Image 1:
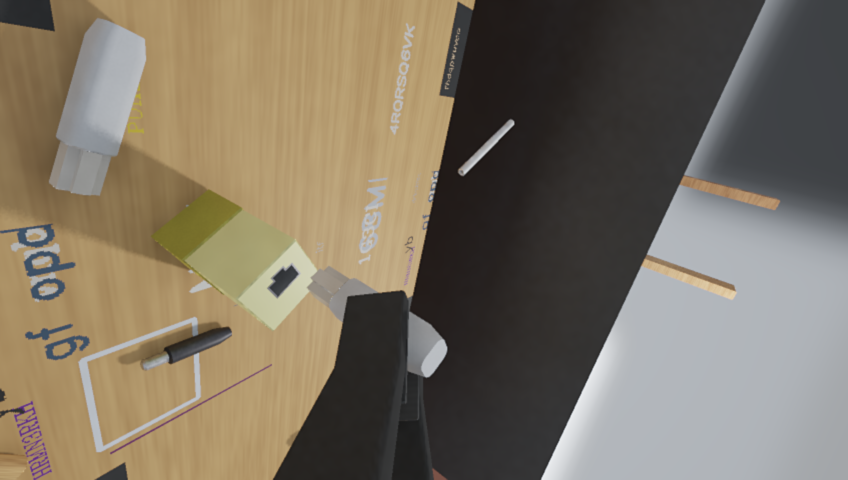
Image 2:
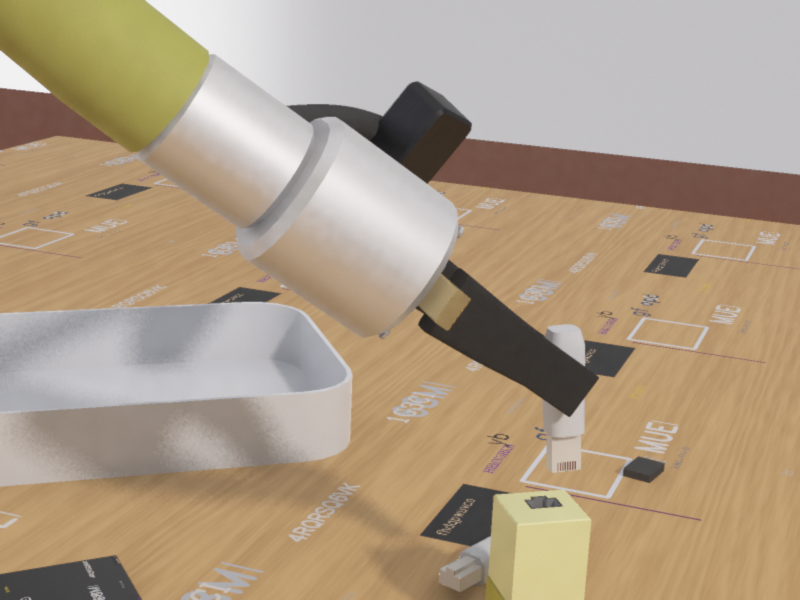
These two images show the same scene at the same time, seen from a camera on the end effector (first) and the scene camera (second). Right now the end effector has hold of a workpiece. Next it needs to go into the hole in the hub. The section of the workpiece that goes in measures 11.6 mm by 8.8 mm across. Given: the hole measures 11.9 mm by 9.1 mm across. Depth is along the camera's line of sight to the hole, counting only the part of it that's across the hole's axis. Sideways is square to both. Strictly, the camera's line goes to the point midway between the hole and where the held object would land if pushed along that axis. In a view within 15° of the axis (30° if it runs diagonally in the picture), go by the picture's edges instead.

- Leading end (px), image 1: (320,280)
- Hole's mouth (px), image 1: (284,280)
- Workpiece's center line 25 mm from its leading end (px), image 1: (365,311)
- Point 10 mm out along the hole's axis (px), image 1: (301,291)
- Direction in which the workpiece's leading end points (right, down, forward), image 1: [-0.76, -0.36, 0.54]
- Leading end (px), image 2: (563,468)
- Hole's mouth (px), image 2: (543,503)
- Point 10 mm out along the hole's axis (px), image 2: (545,479)
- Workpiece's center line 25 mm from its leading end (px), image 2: (563,406)
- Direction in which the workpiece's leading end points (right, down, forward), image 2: [0.03, 0.97, 0.24]
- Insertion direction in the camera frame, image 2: [-0.04, 0.96, 0.29]
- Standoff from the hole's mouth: 13.8 mm
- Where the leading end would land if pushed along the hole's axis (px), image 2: (560,501)
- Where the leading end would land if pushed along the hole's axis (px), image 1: (297,266)
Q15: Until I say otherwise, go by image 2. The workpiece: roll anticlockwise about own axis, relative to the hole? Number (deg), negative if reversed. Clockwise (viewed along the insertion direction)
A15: -1
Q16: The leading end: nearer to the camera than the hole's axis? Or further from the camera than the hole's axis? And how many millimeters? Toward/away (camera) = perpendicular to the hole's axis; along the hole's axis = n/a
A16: 3.1 mm further
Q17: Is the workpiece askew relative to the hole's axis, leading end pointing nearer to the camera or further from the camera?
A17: Nearer
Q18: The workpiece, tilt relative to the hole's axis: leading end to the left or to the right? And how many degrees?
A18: 4 degrees right
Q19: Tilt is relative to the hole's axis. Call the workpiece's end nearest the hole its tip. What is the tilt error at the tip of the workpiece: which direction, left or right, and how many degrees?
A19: Right, 4°
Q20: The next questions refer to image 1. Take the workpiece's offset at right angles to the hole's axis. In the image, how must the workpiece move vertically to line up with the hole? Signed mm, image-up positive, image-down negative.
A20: -7.1 mm
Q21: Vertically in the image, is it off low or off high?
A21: High
